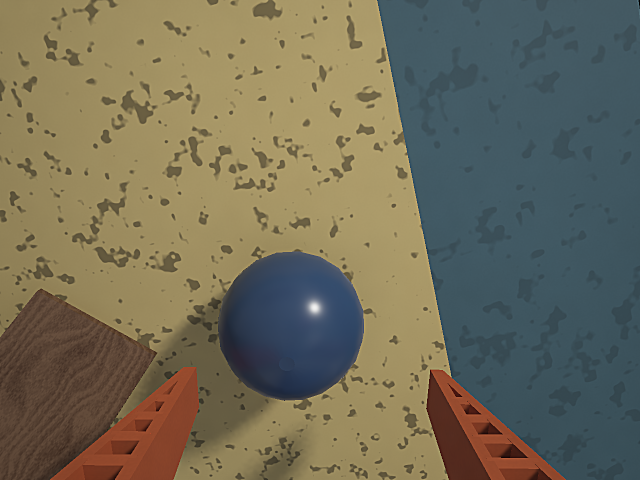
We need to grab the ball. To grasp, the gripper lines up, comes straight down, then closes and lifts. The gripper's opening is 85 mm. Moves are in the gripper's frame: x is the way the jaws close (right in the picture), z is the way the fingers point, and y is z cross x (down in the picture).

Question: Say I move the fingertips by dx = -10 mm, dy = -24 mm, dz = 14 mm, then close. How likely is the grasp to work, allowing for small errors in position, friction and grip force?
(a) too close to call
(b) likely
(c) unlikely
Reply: b

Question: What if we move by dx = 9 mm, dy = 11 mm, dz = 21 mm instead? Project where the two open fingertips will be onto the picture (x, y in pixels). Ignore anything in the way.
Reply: (235, 380) and (435, 382)

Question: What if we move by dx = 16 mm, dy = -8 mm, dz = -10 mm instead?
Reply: (234, 385) and (483, 387)

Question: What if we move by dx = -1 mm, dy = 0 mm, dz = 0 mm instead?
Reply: (193, 386) and (424, 388)
